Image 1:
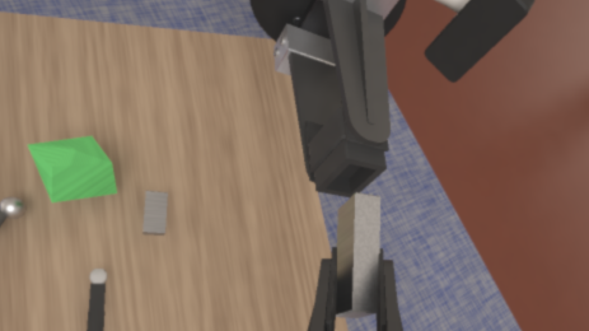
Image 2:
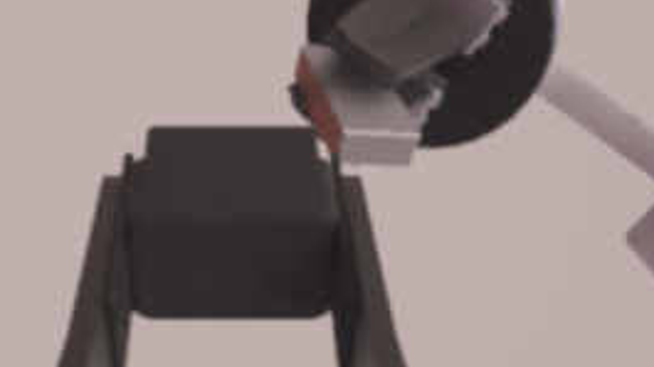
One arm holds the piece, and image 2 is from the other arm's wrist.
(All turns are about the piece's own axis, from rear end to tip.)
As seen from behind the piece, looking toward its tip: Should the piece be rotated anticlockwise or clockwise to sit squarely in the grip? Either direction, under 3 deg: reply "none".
Anticlockwise

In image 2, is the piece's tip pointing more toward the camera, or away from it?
Toward

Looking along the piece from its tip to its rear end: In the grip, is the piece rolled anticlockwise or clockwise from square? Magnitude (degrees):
Anticlockwise, 20 deg

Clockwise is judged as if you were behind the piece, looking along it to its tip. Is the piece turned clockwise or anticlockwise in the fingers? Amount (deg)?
Clockwise, 20 deg
